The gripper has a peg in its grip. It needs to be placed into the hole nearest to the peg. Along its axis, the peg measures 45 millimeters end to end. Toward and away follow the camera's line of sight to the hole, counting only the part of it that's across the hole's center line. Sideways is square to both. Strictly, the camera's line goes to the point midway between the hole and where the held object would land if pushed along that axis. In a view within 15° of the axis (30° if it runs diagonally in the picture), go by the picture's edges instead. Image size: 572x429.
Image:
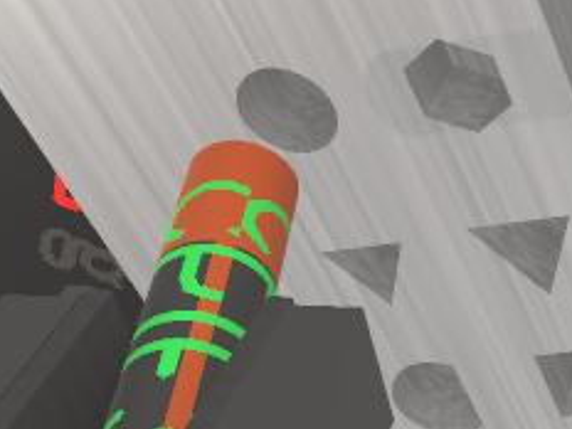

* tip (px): (243, 183)
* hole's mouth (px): (287, 111)
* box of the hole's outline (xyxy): [236, 68, 337, 152]
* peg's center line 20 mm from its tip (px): (206, 320)
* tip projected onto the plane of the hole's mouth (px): (287, 118)
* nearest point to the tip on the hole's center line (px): (243, 176)
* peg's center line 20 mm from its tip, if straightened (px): (153, 317)
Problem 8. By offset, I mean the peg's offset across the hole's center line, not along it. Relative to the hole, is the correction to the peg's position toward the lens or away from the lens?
Toward the lens
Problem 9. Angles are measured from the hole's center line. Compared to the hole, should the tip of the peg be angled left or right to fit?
Right.
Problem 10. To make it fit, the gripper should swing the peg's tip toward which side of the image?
Right
